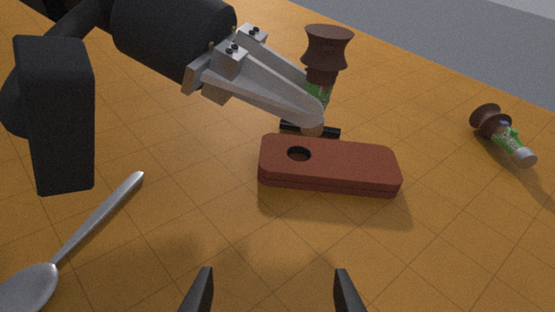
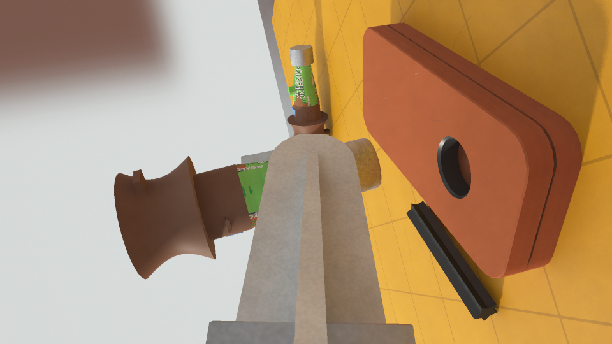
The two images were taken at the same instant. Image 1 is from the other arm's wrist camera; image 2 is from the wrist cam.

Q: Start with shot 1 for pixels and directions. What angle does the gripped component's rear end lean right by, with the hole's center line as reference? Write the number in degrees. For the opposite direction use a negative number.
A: -1
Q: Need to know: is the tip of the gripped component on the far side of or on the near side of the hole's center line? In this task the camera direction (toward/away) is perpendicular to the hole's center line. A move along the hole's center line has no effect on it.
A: near side
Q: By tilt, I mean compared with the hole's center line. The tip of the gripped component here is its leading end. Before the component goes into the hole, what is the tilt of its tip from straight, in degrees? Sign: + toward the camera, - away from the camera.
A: +3°
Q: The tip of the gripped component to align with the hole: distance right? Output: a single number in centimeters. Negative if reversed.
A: -0.57
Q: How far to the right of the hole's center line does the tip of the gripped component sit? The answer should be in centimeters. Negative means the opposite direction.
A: 0.57
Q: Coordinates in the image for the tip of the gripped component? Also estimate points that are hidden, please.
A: [311, 131]
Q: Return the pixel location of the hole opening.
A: [299, 153]
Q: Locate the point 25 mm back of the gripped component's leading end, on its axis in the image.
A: [316, 99]
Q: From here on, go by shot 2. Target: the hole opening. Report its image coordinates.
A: [453, 167]
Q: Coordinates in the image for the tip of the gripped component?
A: [371, 162]
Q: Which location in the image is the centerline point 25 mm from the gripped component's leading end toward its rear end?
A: [291, 183]
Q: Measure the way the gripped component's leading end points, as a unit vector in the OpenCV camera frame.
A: [0.96, -0.25, 0.15]
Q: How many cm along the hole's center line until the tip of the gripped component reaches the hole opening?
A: 2.46 cm
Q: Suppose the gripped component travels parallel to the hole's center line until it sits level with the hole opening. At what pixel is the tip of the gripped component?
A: [446, 147]
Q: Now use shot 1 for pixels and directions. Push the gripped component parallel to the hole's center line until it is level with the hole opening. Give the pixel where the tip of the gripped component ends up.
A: [305, 157]
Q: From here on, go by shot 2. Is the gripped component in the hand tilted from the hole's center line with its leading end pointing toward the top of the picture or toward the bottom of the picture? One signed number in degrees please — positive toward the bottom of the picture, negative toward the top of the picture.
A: -3
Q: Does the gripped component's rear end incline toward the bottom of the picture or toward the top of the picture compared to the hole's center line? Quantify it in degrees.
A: 3° down
